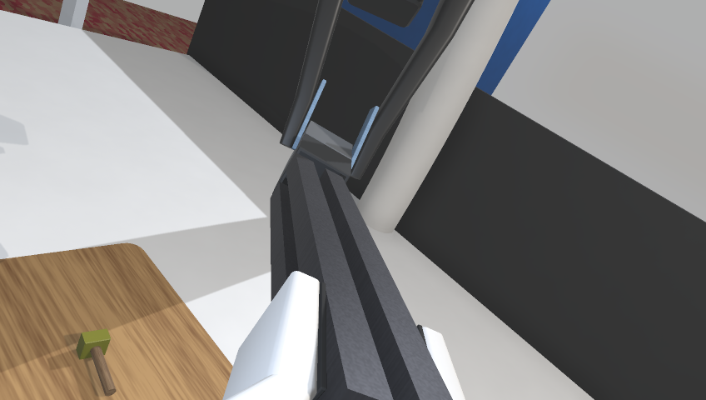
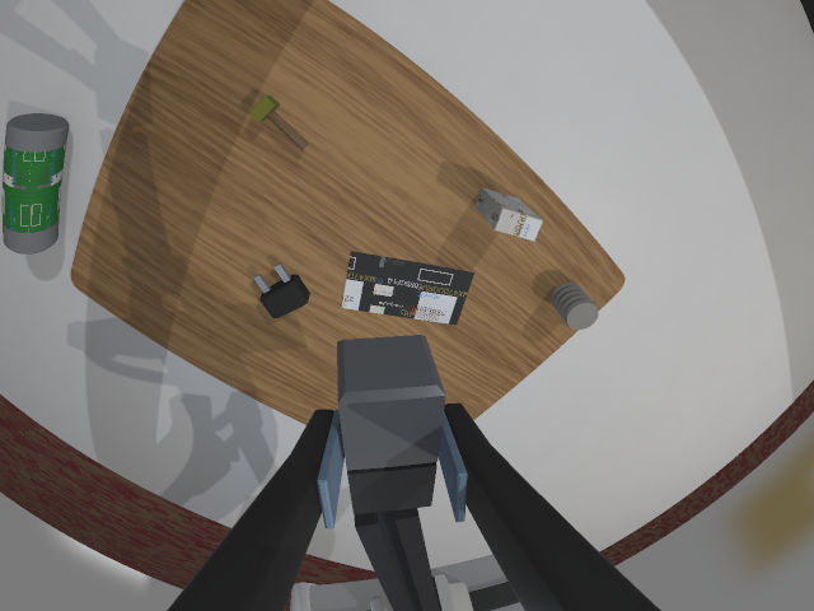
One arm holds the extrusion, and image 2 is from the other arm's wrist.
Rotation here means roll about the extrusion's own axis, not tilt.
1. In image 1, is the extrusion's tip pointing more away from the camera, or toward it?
away
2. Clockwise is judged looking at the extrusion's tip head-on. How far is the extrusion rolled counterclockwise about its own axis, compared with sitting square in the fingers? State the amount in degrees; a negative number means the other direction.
0.0
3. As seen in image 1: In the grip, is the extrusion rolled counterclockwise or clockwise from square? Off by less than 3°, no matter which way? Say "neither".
neither
